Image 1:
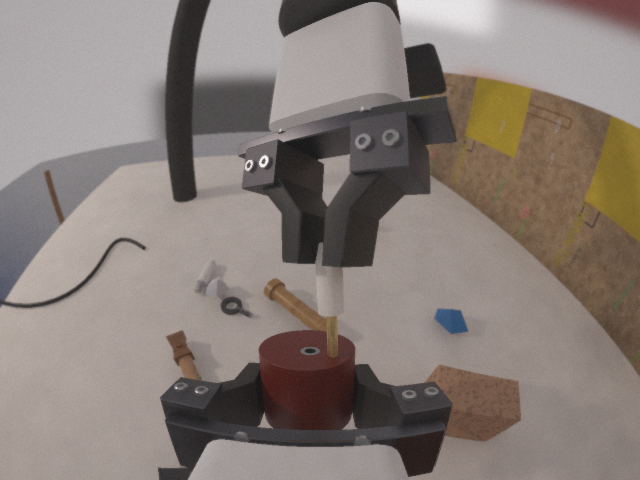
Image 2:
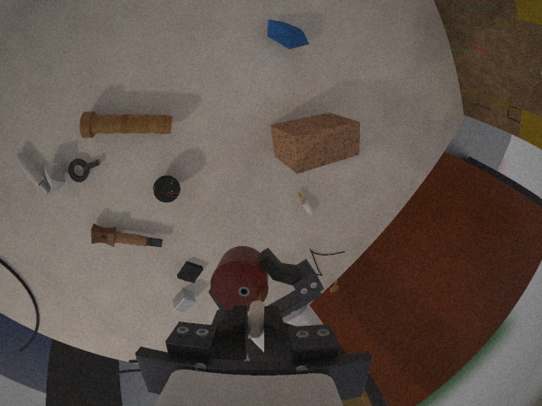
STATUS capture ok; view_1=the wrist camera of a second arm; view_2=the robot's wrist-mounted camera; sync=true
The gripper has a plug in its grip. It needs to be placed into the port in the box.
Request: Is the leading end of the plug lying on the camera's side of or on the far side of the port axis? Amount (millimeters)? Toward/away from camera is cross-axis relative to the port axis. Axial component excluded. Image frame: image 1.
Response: Camera's side, 5 mm
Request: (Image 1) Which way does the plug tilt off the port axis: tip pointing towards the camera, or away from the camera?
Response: Away
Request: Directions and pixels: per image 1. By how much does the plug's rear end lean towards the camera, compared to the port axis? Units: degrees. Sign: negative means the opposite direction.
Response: 2
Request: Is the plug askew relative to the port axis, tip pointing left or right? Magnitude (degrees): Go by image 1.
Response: Right, 3°
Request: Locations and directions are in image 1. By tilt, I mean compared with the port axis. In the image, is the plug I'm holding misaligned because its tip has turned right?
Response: Yes
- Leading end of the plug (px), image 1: (333,356)
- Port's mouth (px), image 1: (310,350)
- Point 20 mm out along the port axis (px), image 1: (309,302)
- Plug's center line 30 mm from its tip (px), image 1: (329,279)
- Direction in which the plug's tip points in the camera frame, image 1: [0.05, 1.00, 0.06]
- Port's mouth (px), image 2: (244,291)
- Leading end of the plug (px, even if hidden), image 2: (259,291)
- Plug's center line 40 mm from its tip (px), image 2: (255,330)
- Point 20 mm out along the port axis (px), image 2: (241,307)
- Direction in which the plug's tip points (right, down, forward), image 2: [0.00, -0.17, 0.99]
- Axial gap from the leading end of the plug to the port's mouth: 0 mm
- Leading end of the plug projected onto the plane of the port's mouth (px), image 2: (259,291)
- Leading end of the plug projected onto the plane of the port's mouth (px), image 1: (333,356)
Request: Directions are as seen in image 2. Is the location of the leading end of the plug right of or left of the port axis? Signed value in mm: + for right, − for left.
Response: 10
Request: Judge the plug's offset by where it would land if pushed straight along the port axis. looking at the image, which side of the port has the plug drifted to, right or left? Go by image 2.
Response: right
